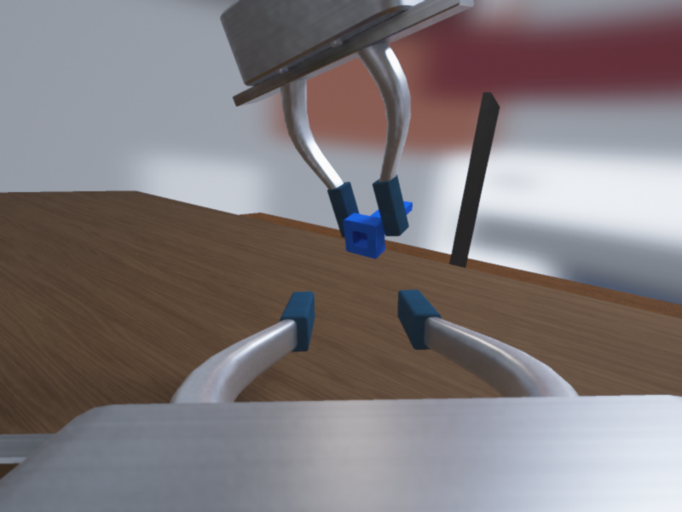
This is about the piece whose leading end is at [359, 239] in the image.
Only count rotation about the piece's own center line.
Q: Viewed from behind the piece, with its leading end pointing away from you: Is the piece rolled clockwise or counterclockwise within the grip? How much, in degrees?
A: counterclockwise, 14 degrees
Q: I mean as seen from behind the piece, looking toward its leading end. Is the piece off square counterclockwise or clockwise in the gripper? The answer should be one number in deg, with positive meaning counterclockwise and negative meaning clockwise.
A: 14
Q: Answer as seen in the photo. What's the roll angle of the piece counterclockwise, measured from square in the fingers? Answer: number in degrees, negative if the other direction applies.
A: -14
